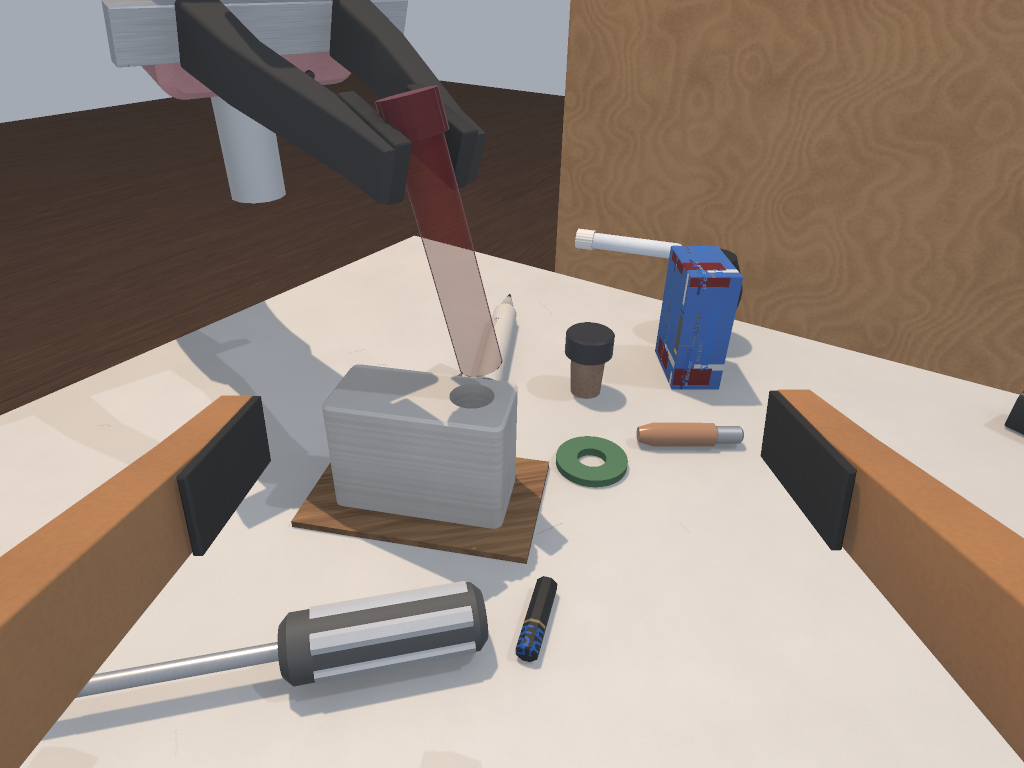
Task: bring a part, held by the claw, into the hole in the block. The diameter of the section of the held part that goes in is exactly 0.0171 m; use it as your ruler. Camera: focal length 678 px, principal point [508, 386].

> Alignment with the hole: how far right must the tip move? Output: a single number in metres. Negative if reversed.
-0.0039
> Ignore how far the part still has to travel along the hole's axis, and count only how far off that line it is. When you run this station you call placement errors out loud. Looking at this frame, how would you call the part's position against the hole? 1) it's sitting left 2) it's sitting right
2
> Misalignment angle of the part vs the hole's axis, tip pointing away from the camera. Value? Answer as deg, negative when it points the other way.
-5
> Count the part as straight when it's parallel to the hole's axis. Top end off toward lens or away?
away
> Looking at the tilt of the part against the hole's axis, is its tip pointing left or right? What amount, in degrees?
Right, 14 degrees
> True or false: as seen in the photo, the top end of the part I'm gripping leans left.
True
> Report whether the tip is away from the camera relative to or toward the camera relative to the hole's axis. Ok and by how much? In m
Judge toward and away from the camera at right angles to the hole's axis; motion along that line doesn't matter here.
Away, 0.0037 m
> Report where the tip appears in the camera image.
[481, 367]
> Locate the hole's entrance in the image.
[471, 395]
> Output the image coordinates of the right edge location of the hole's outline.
[494, 395]
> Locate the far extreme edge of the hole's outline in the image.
[472, 383]
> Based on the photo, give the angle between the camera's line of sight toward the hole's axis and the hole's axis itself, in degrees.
57 degrees
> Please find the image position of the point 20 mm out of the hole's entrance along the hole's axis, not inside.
[471, 351]
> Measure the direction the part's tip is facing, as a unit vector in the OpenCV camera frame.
[0.22, 0.86, 0.46]
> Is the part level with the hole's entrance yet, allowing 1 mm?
No
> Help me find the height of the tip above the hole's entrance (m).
0.0108 m
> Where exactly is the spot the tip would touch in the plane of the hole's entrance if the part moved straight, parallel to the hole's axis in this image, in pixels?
[481, 390]
